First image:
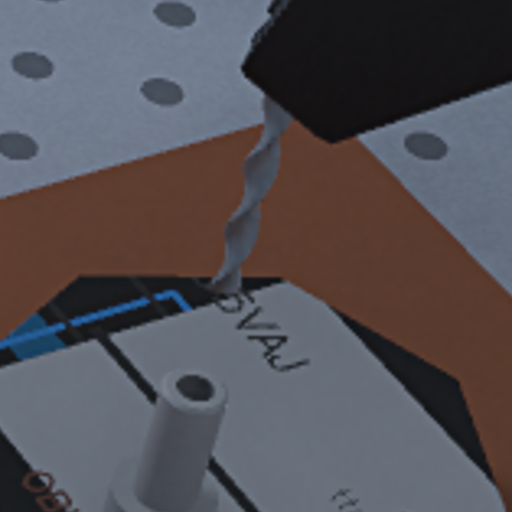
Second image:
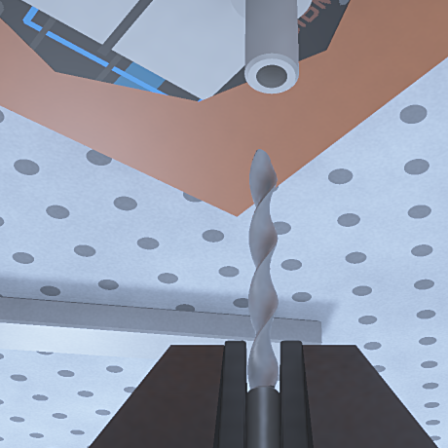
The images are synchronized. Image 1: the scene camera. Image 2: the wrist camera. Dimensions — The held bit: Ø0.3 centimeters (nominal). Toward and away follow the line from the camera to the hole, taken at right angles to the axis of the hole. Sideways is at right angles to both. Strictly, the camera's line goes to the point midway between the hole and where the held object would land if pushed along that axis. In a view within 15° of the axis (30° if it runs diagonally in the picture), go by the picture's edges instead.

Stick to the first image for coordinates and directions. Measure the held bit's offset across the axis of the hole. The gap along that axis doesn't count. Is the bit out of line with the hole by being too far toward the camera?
No
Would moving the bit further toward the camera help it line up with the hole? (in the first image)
Yes
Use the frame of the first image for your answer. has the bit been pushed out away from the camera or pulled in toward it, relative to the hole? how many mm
pushed out away from the camera, 1 mm
